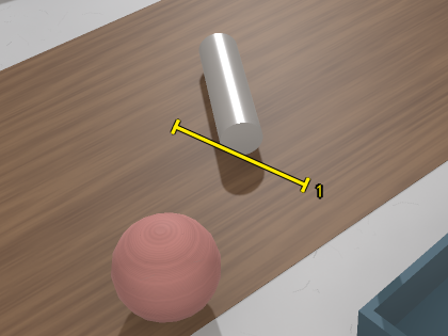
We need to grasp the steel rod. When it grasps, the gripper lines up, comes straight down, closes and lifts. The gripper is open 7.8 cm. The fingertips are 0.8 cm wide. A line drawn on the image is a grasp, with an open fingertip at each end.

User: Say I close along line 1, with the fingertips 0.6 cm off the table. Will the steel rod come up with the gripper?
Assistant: No
